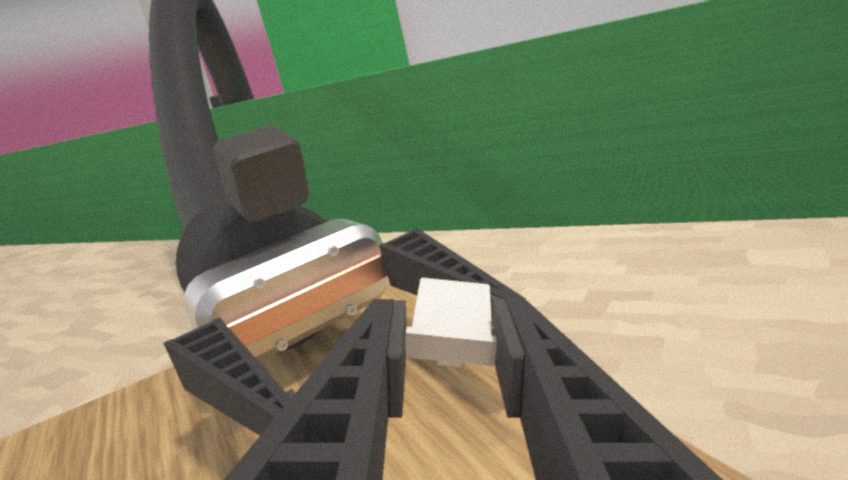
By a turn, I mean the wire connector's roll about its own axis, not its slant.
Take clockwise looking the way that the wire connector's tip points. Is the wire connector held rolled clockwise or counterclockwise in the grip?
Clockwise

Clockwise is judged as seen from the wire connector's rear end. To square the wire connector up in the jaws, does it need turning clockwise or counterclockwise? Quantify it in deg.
Counterclockwise, 4.0 degrees

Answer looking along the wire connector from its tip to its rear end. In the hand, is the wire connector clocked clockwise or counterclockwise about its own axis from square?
Counterclockwise

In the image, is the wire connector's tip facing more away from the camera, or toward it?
Away

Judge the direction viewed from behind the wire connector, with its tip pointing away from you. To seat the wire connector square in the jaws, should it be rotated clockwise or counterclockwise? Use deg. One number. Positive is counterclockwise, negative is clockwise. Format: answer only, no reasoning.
+4.0
